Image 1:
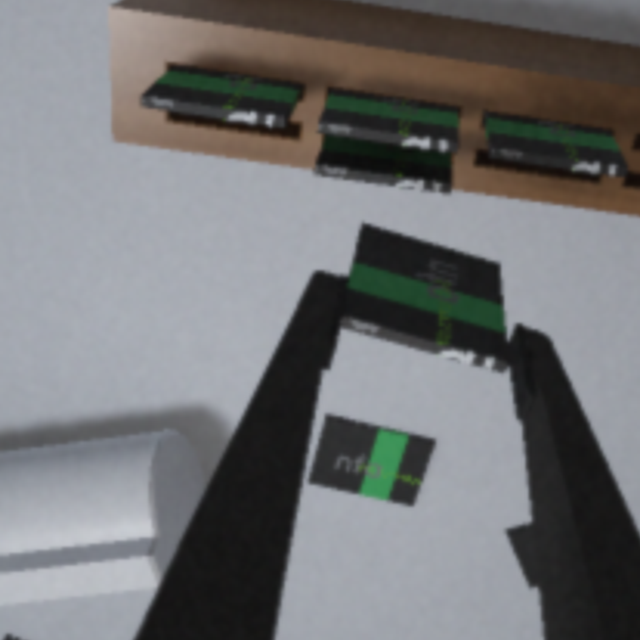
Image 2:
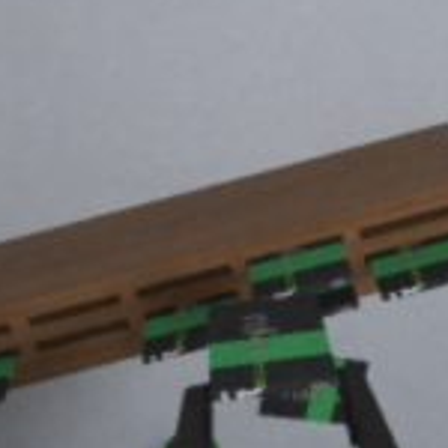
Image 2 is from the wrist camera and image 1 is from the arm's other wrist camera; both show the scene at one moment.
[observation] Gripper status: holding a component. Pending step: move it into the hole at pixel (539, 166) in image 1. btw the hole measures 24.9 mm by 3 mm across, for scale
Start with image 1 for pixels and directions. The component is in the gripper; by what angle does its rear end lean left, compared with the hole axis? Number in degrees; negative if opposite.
0.9
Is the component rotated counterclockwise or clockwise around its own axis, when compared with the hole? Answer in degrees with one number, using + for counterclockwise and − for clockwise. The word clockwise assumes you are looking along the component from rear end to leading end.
-9.0
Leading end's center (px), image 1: [429, 247]
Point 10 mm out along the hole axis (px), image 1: [544, 184]
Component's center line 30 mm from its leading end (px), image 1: [424, 337]
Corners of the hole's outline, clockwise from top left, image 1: [477, 149], [604, 168], [600, 183], [474, 164]
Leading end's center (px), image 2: [261, 302]
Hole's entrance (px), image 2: [183, 282]
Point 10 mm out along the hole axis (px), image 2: [182, 302]
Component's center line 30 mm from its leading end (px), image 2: [274, 383]
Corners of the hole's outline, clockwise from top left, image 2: [134, 290], [229, 265], [232, 275], [138, 300]
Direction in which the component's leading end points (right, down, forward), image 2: [-0.08, -0.34, 0.94]
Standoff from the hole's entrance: 30.7 mm
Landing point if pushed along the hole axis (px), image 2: [253, 240]
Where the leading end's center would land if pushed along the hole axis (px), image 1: [431, 182]
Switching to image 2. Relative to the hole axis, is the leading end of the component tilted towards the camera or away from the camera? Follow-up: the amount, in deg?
Away, 0.4 degrees
